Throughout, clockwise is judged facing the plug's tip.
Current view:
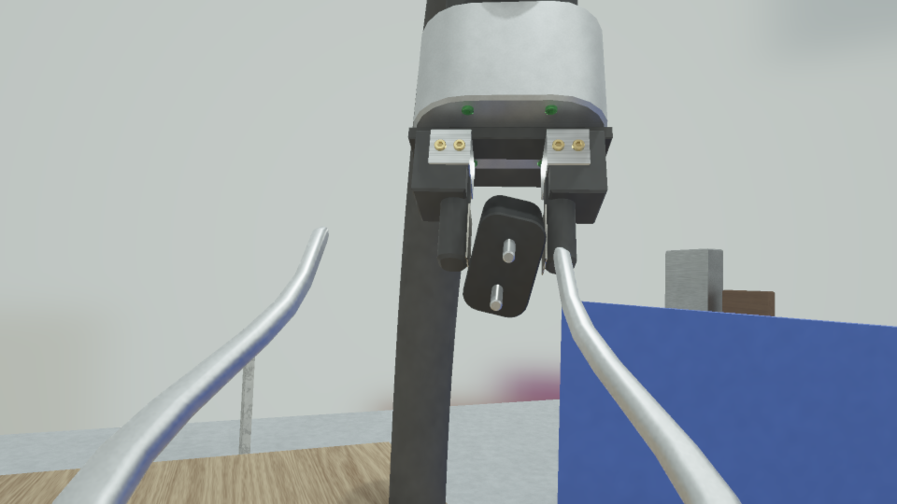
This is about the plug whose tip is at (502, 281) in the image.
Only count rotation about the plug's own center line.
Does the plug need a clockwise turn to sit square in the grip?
No
